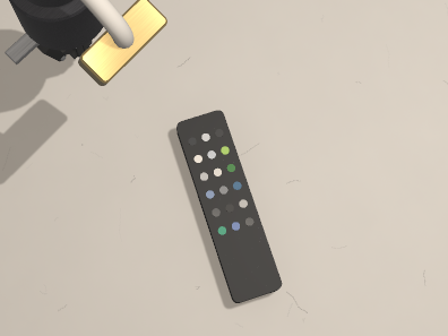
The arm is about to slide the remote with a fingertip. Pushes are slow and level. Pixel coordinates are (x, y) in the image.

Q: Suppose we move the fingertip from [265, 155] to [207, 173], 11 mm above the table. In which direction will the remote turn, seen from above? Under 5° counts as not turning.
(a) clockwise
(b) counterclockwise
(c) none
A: b
